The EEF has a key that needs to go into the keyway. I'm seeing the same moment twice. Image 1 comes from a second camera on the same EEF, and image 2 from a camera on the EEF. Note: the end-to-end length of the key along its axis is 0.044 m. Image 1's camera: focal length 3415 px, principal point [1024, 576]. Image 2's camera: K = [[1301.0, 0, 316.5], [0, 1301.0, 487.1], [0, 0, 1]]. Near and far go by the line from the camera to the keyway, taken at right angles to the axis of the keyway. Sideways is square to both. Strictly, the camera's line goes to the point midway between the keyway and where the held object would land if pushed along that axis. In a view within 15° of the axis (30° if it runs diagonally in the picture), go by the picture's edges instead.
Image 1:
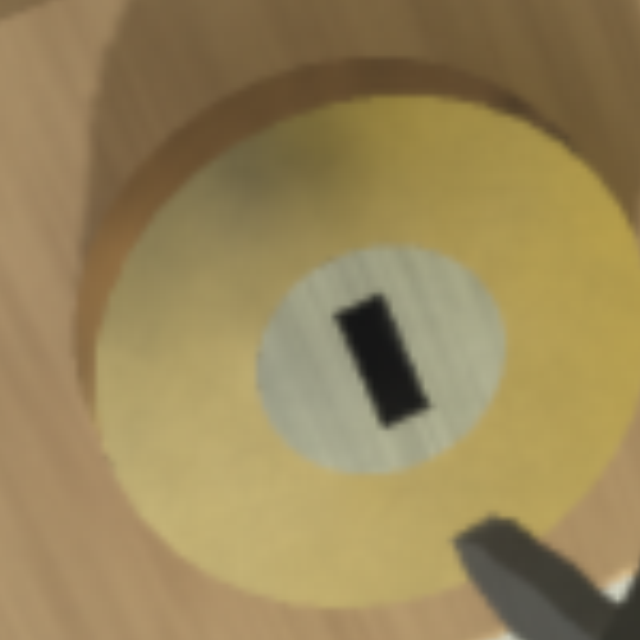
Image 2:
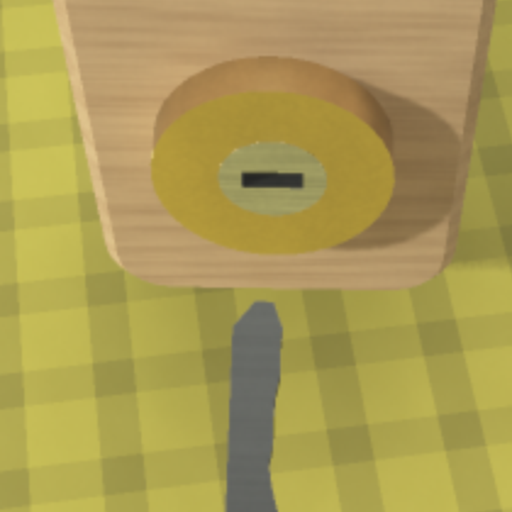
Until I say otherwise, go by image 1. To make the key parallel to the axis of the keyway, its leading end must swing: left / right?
Right

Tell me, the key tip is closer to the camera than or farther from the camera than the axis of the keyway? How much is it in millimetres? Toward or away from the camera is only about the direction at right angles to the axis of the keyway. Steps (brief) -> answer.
Image 1: leading end at [477, 543], keyway at [382, 361]
Image 2: leading end at [264, 305], keyway at [272, 179]
Let g be the gap along the axis, d the offset away from image 1's camera, and s the offset to the right in image 1
s ≈ -0.6 mm
In image 1 it looks 9.3 mm out along the axis: 0.5 g + 0.87 d = 9.3
In image 2 it looks 13.3 mm out along the axis: 0.76 g + 0.11 d + 0.64 s = 13.3
Solving: g = 18.0 mm, d = 0.4 mm
So: 0.4 mm farther
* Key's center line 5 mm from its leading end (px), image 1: [532, 584]
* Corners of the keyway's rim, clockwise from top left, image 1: [332, 313], [382, 290], [431, 407], [382, 429]
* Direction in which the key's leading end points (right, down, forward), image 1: [-0.61, -0.37, 0.70]
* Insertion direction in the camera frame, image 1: [-0.41, -0.48, 0.77]
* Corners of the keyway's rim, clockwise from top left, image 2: [241, 171], [303, 172], [303, 188], [242, 187]
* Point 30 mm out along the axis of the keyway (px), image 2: [263, 401]
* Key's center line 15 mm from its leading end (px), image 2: [260, 437]
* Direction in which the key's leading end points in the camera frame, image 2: [0.02, -0.97, 0.24]
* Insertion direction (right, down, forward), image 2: [0.02, -0.89, 0.46]
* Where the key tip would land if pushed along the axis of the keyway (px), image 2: [269, 176]
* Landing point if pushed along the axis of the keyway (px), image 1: [373, 371]
